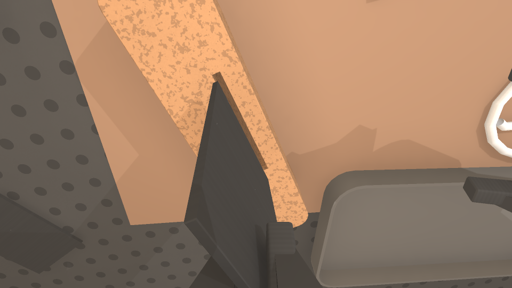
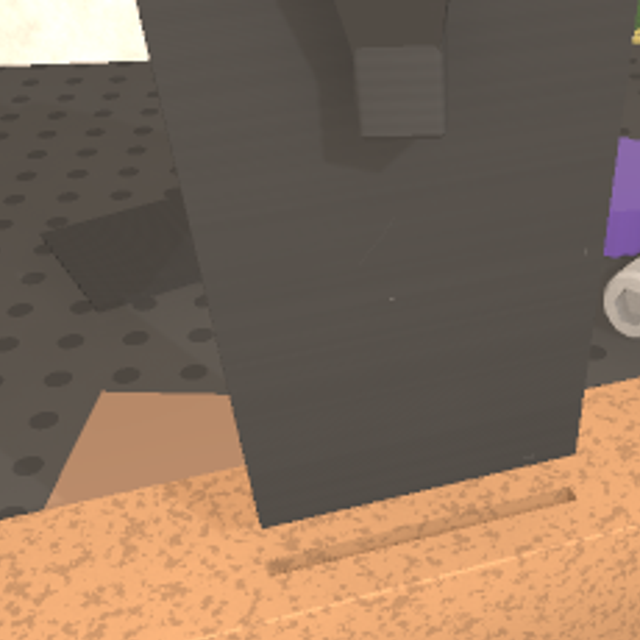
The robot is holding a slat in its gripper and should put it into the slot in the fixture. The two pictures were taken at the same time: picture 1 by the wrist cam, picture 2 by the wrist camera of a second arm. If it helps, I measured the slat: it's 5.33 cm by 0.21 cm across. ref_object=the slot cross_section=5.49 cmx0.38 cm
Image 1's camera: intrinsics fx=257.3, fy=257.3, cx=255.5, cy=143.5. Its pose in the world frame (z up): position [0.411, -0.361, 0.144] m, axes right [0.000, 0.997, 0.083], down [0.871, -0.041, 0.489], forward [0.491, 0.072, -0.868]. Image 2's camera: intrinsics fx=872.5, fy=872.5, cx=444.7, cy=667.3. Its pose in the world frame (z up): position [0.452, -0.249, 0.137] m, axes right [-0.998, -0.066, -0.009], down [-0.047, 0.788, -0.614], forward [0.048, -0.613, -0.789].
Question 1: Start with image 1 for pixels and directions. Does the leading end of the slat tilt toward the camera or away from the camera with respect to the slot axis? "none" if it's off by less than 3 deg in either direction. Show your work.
Leading end at x=243, y=136
50 mm back along its center line: x=251, y=221
If it were straight, that would be at x=251, y=221
The difference has a component of 0.2 px toward the camera
At about 2.65 px/mm, that's 0.2 / 2.65 = 0.1 mm
Its tail end leans asin(0.1 / 50) = 0° that way
Answer: none
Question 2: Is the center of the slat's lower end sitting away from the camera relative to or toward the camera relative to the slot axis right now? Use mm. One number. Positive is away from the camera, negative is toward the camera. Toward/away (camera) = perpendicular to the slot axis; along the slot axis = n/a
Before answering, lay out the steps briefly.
Image 1: leading end at x=243, y=136, slot at x=242, y=126
Image 2: leading end at x=422, y=487, slot at x=425, y=529
Let g be the gap along the axis, d the offset away from image 1's camera, and s the offset to the right in image 1
s ≈ -0.1 mm
In image 1 it looks 4.2 mm out along the axis: 0.43 g + 0.9 d = 4.2
In image 2 it looks 6.7 mm out along the axis: 0.73 g + 0.03 d - 0.68 s = 6.7
Solving: g = 9.1 mm, d = 0.3 mm
Answer: +0.3
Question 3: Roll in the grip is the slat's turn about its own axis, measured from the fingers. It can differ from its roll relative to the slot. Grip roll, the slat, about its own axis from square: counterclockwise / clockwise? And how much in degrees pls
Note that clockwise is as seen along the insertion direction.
counterclockwise, 23 deg
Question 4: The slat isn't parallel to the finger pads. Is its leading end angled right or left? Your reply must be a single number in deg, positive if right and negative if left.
-5
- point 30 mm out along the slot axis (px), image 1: x=246, y=161
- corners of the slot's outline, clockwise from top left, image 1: x=211, y=75, x=219, y=71, x=268, y=168, x=261, y=171
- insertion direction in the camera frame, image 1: [-0.08, -0.49, 0.87]
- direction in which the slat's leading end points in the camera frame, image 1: [-0.09, -0.49, 0.87]
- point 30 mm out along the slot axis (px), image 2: x=420, y=374
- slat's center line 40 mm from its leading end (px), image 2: x=413, y=240
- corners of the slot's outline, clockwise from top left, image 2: x=264, y=561, x=569, y=486, x=578, y=499, x=269, y=576
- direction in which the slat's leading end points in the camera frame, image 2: [0.01, 0.61, 0.79]
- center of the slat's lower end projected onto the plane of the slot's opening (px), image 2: x=424, y=529
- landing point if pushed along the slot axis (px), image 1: x=242, y=127
